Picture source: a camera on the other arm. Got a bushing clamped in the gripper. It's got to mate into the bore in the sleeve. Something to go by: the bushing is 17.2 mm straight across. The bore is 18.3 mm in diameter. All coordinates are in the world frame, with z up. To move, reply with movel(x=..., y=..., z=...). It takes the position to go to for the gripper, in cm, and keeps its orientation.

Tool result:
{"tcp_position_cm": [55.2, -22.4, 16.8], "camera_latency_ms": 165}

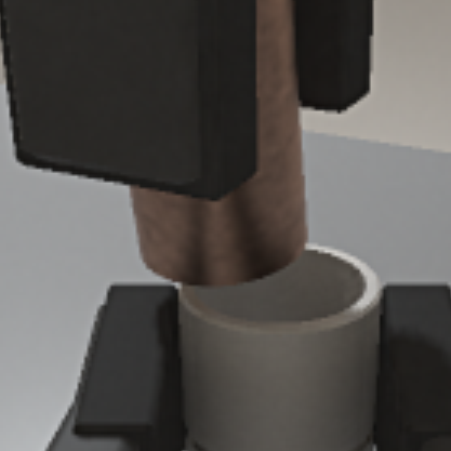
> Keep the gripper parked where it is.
movel(x=55.2, y=-22.4, z=16.8)
